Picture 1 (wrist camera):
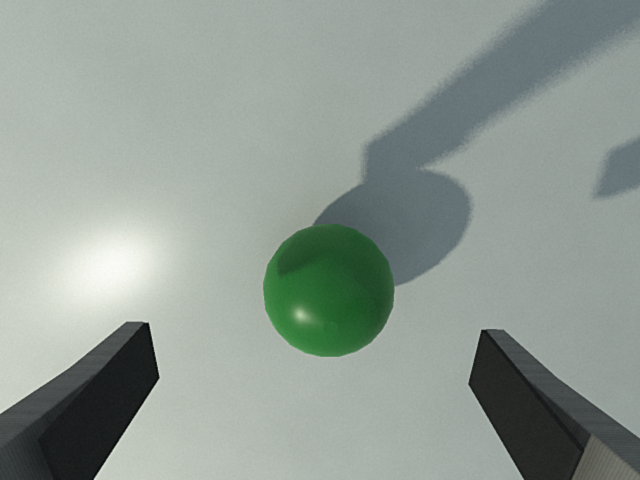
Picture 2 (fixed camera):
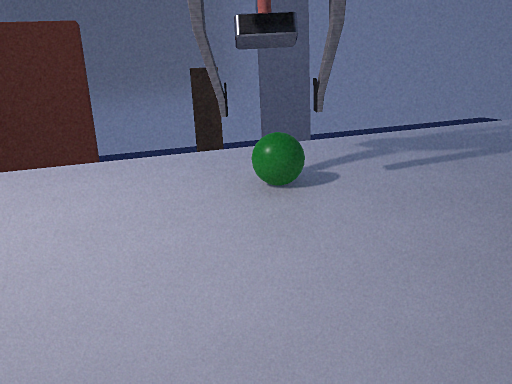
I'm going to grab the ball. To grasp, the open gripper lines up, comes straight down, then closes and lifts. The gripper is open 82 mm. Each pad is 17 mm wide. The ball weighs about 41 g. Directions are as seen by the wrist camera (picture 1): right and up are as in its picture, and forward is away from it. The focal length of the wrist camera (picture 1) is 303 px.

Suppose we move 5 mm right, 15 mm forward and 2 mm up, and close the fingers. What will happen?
The fingers miss it, and close on air.
